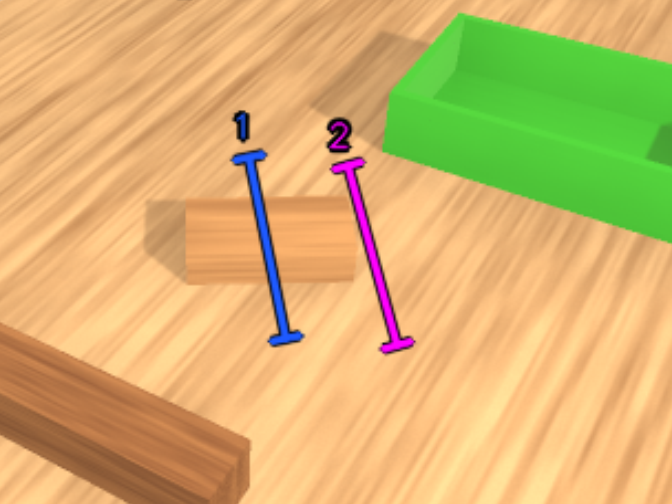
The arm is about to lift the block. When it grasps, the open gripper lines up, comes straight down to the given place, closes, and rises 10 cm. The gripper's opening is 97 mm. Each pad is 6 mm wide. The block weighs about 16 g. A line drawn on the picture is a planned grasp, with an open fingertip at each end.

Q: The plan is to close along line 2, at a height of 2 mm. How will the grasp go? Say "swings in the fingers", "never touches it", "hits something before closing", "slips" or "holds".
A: never touches it
